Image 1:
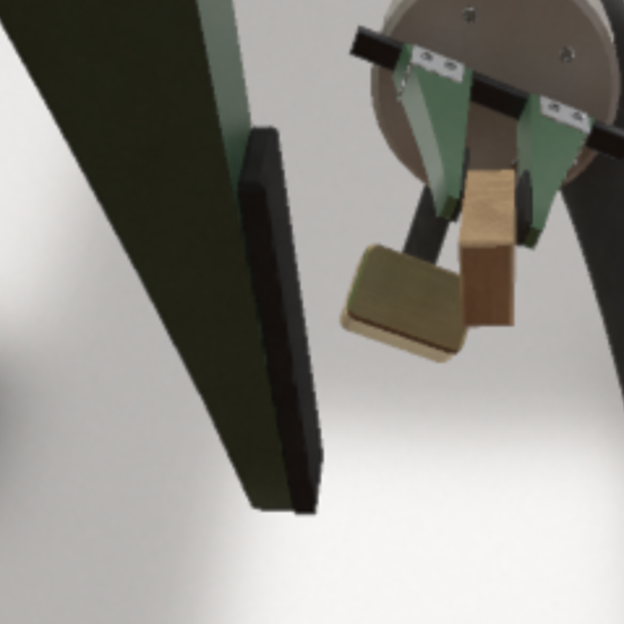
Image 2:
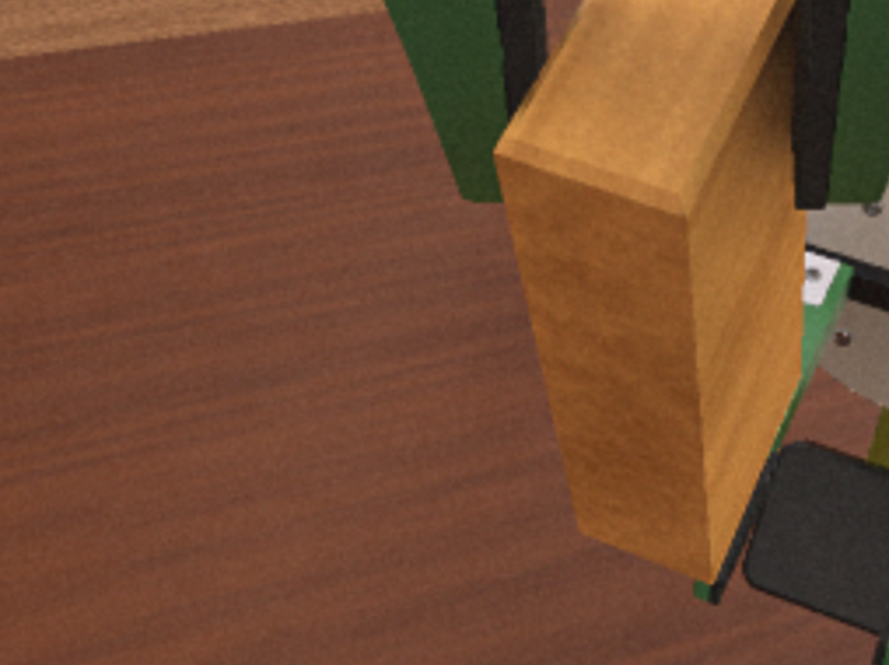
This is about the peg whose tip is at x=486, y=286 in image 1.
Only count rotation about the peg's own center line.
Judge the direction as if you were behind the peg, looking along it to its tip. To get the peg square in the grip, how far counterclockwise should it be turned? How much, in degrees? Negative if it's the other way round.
23.0
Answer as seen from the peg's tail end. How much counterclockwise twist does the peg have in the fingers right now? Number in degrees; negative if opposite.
-23.0
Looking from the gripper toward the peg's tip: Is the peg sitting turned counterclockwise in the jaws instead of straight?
no
